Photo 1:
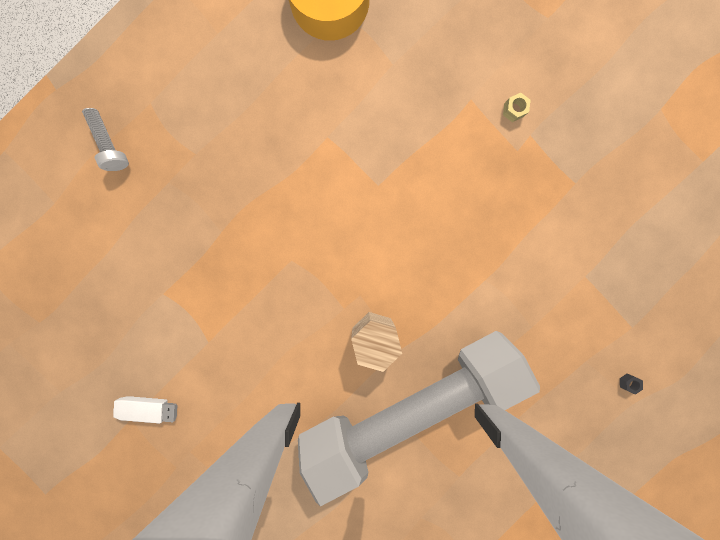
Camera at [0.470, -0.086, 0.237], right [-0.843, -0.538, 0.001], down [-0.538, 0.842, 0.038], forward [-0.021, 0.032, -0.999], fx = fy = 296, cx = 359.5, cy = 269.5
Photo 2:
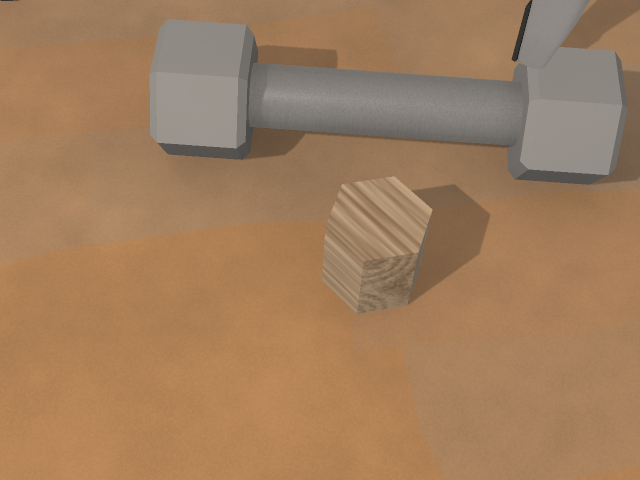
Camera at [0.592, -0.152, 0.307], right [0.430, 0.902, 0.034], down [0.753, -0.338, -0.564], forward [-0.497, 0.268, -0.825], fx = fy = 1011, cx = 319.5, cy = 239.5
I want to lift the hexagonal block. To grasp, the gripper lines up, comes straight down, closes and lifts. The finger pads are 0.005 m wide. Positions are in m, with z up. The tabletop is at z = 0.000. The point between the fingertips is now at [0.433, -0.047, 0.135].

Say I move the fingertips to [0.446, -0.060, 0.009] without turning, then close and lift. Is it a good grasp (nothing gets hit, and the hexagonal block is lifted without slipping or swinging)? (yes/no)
no
